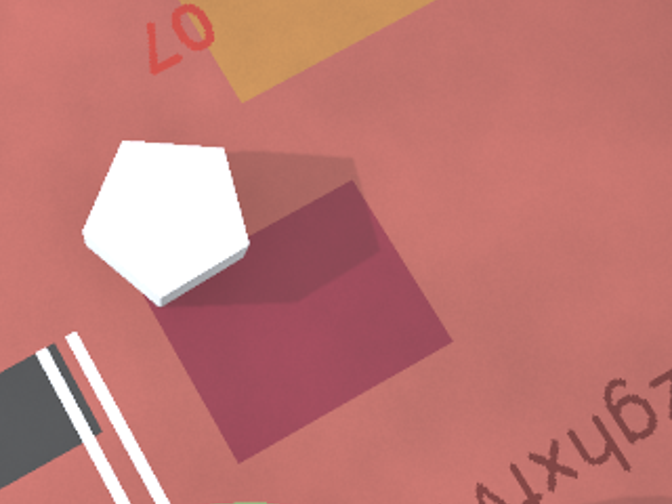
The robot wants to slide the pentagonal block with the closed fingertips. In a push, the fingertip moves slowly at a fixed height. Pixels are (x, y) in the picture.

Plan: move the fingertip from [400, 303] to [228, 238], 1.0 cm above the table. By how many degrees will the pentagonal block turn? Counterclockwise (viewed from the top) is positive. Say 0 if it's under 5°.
0
